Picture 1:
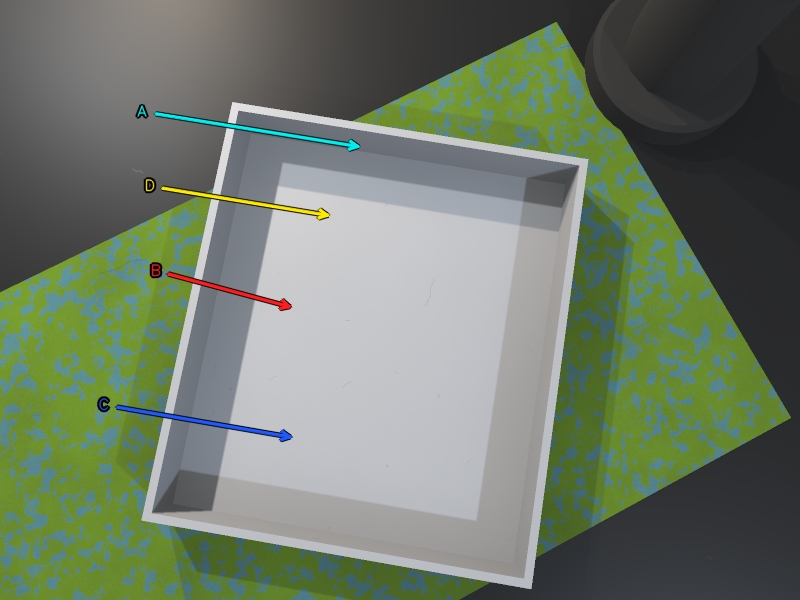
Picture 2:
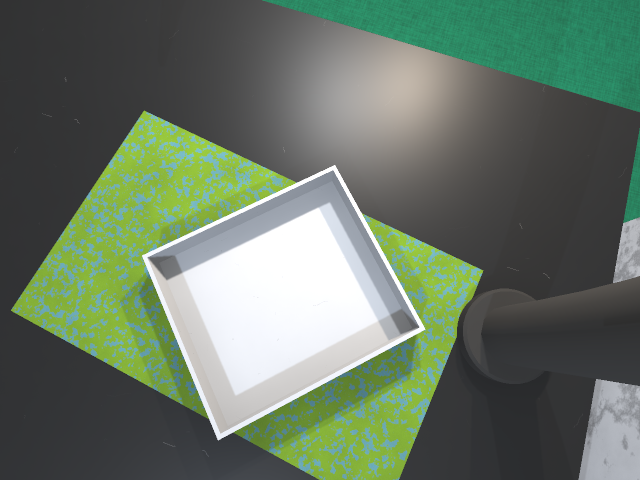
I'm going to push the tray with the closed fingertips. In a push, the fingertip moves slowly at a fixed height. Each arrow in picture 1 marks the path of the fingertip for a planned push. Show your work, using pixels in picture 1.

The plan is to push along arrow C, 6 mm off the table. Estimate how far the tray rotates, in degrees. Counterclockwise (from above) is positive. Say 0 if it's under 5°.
Center of mass: [375, 337]
Path: [117, 407] to [289, 436]
Looking along the push, its line passes 58 mm right of the center of mass.
Pushing on the right turns it counterclockwise.
Answer: 17
